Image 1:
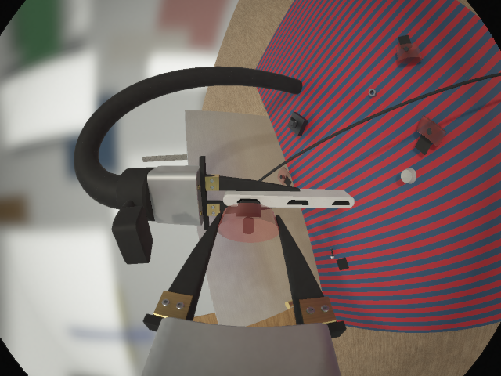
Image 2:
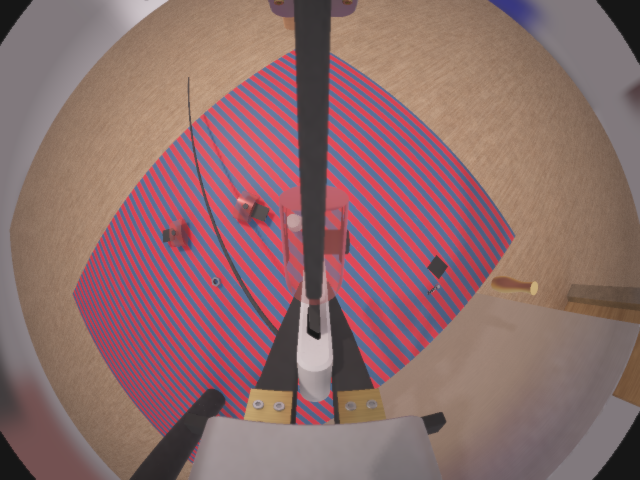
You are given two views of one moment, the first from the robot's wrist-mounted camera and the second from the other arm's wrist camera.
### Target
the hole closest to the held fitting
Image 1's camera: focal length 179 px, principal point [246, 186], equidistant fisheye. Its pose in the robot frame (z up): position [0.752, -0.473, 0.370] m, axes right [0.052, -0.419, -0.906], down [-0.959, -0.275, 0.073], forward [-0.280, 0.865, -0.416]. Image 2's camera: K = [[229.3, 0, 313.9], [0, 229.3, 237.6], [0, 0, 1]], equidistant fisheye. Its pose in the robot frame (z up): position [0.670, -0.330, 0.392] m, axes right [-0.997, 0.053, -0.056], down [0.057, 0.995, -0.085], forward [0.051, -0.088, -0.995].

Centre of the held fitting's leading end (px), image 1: [249, 202]
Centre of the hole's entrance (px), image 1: [248, 201]
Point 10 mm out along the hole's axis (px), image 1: [248, 205]
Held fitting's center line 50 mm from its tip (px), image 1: [248, 225]
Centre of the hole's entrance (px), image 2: [313, 319]
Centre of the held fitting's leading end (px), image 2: [314, 315]
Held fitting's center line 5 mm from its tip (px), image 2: [314, 307]
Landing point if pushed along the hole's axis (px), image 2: [314, 318]
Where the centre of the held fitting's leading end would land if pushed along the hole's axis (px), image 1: [249, 201]
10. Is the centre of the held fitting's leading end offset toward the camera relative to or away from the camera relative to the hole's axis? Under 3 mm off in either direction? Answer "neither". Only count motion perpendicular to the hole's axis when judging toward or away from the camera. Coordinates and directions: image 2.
neither
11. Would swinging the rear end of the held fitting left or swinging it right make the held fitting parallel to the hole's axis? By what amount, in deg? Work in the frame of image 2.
0°
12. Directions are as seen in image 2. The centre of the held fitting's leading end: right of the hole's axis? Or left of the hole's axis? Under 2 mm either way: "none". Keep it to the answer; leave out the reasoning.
none
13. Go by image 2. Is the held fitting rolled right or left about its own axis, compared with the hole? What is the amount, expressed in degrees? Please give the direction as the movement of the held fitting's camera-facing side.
0°
